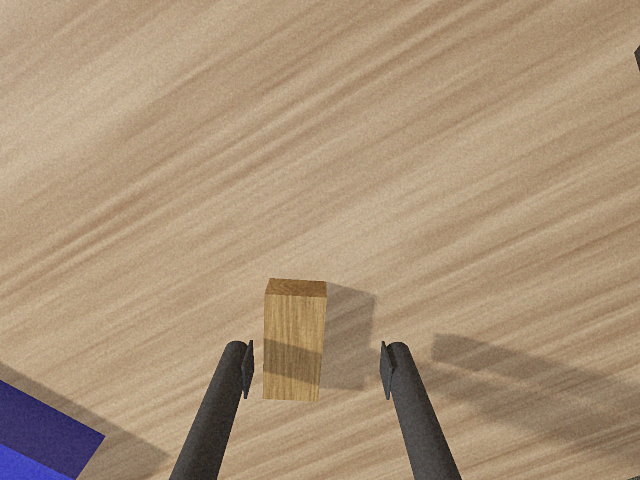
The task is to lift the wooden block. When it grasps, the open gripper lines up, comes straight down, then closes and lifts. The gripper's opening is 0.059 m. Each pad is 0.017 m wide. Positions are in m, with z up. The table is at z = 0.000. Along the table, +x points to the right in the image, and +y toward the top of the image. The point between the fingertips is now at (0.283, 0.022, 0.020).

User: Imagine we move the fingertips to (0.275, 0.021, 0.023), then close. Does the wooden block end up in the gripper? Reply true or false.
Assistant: false

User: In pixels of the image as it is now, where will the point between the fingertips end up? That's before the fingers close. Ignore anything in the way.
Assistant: (299, 362)

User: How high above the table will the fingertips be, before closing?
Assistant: 0.023 m
